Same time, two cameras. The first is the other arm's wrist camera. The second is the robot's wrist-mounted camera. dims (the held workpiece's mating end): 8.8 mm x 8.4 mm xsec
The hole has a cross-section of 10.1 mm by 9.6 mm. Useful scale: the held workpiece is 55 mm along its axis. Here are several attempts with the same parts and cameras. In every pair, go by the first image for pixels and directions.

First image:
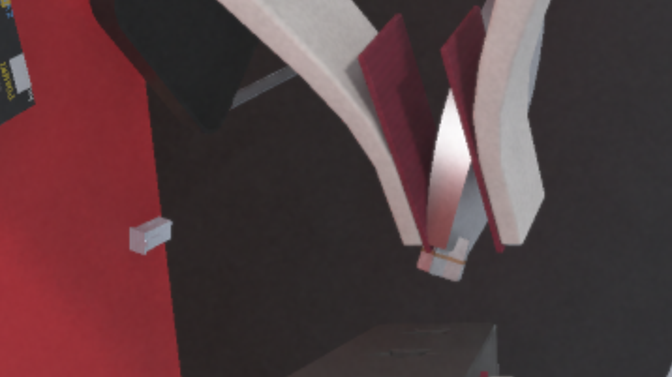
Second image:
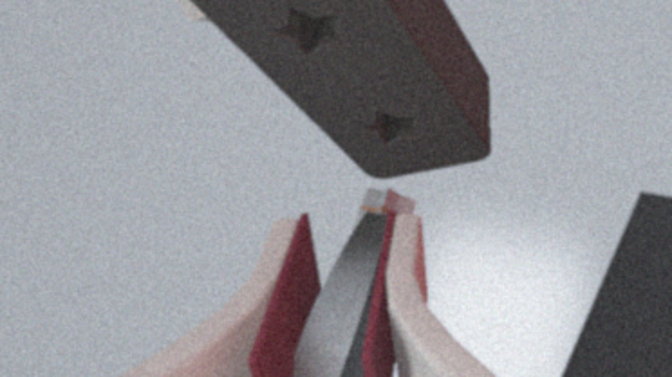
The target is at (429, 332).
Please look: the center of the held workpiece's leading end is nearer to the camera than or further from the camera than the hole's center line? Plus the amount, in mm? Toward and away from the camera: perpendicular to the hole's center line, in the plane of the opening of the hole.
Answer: further, 4 mm

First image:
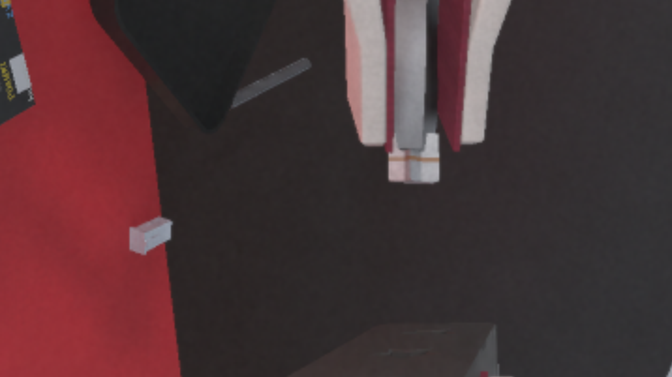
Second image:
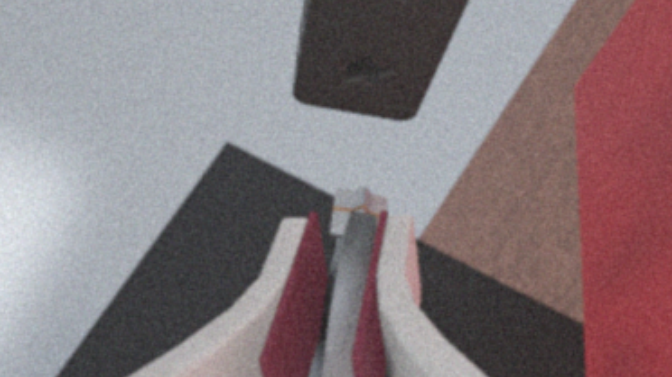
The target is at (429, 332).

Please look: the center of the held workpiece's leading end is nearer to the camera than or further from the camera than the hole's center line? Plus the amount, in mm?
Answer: nearer, 4 mm

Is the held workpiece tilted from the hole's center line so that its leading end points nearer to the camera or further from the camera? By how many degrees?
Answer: nearer, 2 degrees

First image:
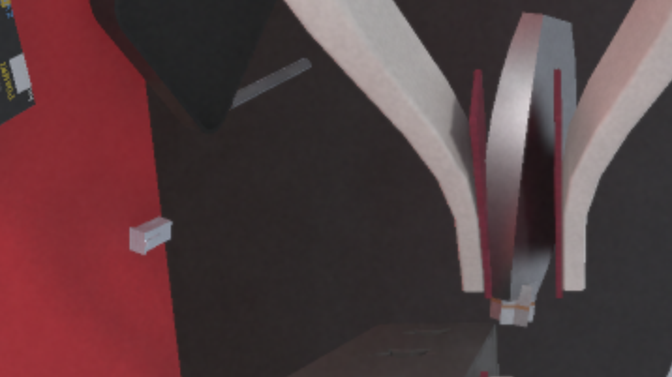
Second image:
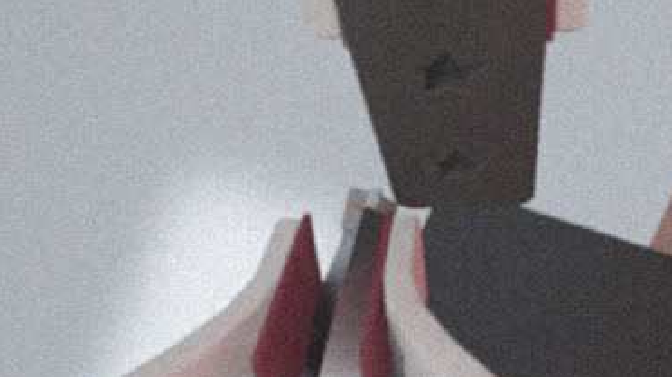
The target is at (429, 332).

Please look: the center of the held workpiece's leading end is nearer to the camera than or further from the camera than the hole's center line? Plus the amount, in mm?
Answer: further, 7 mm

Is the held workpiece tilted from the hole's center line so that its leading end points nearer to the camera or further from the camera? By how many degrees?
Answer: further, 9 degrees

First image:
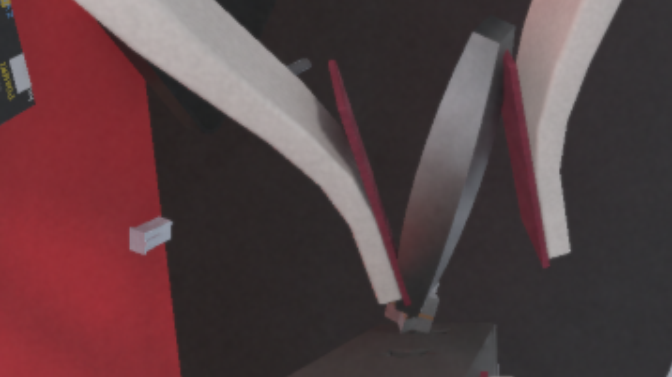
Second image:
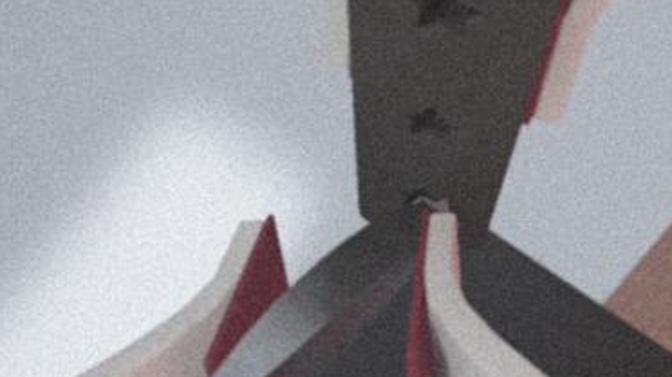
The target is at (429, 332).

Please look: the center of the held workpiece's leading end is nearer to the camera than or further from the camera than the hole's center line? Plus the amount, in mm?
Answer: nearer, 1 mm

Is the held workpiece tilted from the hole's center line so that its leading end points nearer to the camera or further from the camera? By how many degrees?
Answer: further, 31 degrees

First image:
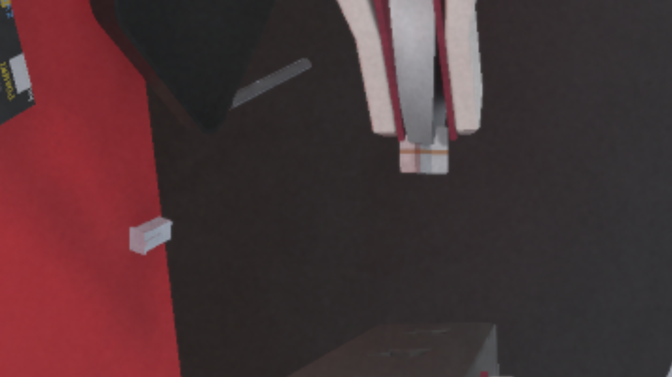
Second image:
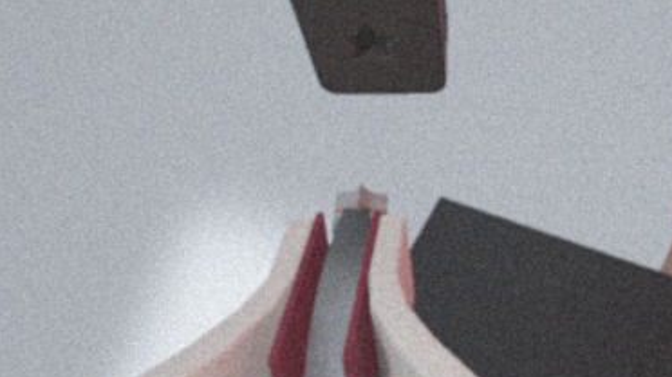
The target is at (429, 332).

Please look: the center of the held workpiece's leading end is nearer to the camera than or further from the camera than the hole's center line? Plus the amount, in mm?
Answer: further, 4 mm

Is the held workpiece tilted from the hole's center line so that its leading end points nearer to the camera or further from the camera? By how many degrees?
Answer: further, 3 degrees
